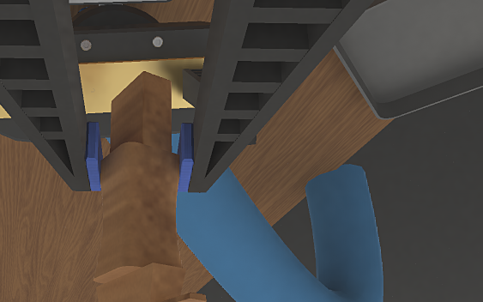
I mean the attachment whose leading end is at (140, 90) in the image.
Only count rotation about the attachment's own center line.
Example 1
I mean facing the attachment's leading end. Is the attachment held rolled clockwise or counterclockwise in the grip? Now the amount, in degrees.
counterclockwise, 31°
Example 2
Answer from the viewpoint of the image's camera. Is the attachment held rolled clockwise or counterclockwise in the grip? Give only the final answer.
clockwise
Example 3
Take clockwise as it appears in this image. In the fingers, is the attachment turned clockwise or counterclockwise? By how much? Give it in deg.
clockwise, 31°
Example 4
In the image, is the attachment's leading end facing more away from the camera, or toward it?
away
